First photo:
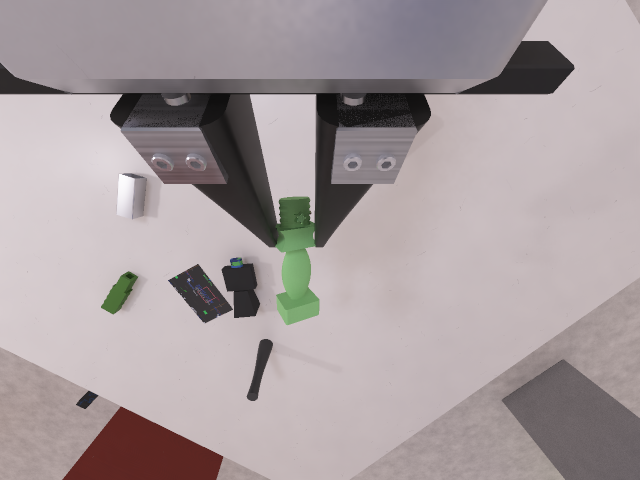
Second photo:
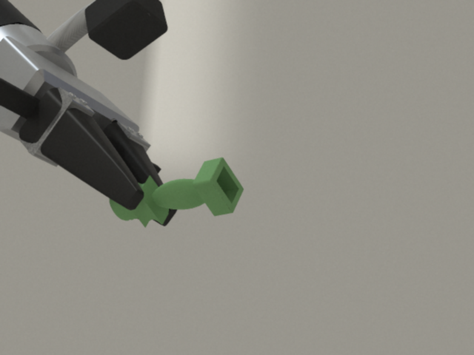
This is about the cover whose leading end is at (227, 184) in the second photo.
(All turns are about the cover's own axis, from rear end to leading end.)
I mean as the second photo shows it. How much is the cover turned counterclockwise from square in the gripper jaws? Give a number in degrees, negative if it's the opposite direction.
-27.2
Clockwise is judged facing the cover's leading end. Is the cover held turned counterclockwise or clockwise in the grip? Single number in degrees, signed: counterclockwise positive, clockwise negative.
-27.2
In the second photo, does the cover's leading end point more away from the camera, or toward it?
Toward
